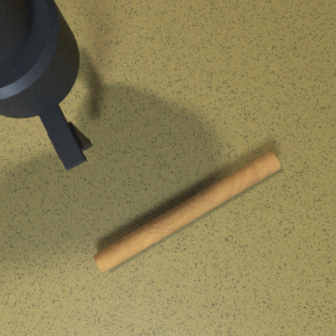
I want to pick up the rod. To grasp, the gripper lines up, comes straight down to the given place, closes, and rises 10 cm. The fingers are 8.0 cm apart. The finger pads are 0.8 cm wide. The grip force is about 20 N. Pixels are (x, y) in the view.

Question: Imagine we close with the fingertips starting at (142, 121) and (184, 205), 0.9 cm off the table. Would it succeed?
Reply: No.
